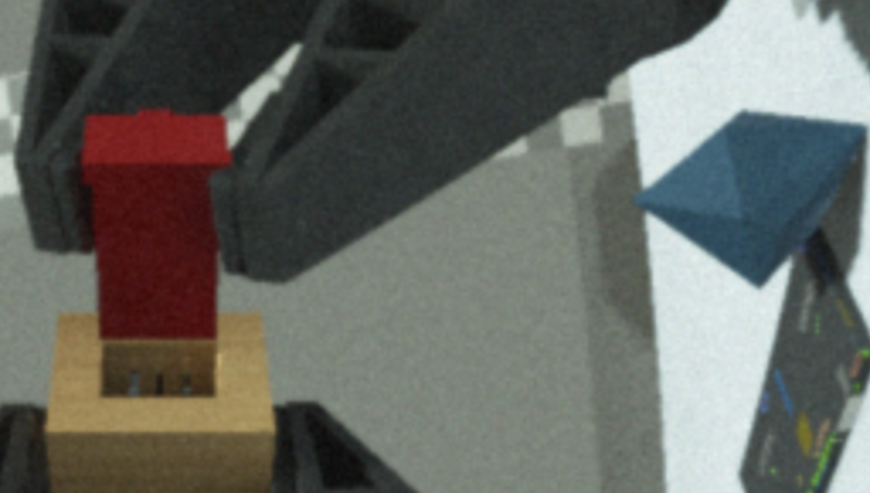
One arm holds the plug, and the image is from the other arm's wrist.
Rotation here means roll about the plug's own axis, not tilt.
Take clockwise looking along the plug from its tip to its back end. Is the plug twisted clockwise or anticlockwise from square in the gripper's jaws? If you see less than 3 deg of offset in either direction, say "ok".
Clockwise
